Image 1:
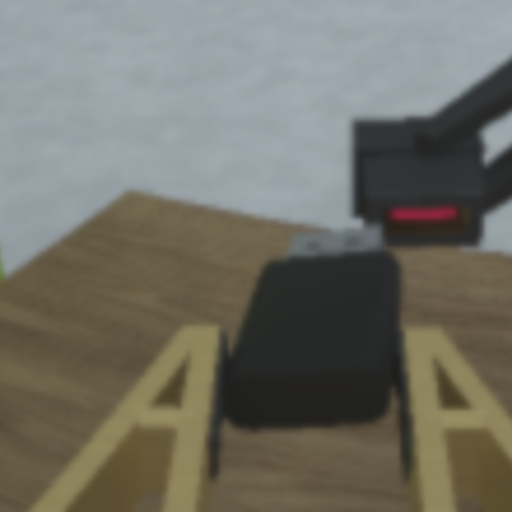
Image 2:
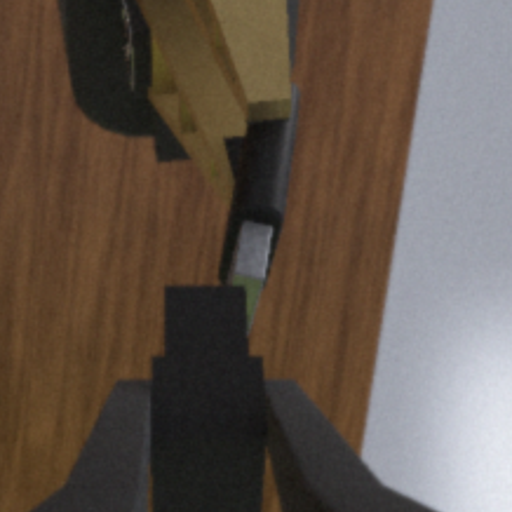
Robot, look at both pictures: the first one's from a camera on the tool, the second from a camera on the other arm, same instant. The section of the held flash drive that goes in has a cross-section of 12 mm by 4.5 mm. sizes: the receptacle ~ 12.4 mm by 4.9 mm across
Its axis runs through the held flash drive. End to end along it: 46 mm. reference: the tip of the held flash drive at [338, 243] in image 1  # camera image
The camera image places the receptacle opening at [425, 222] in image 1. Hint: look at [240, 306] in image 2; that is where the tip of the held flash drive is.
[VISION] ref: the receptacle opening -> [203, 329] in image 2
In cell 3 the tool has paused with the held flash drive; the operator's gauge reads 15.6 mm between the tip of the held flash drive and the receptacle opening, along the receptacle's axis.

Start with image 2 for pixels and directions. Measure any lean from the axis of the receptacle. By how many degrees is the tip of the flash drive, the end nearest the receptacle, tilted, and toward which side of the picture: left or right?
8° to the left

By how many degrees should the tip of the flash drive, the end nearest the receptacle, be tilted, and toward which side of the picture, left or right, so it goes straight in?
8° to the right

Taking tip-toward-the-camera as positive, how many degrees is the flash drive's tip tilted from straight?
6 degrees

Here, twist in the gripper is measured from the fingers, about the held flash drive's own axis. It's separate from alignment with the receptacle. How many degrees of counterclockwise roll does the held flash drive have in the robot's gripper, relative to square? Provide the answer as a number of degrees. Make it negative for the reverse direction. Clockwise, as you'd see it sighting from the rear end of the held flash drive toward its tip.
9

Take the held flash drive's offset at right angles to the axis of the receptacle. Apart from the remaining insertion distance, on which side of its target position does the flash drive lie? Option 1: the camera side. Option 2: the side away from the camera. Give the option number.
2

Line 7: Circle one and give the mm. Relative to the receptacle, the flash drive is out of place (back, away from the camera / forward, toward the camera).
Back, away from the camera, 13.3 mm

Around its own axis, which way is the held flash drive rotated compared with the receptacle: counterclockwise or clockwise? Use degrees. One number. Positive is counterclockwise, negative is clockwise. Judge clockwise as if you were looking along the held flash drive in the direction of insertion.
9
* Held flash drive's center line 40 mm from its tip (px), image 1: [309, 376]
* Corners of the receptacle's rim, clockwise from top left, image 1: [383, 209], [467, 207], [466, 233], [382, 236]
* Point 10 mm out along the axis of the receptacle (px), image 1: [430, 255]
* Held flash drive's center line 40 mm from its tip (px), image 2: [267, 141]
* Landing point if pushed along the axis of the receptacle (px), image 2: [244, 392]
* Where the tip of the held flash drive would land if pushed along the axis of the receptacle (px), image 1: [337, 191]

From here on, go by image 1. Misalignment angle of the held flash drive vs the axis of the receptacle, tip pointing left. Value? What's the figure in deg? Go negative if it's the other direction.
-4

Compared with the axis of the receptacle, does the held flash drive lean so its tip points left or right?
Right

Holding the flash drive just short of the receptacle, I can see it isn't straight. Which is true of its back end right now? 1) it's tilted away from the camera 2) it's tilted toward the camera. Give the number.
2

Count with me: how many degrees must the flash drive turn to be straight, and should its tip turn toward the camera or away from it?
9 degrees, toward the camera.
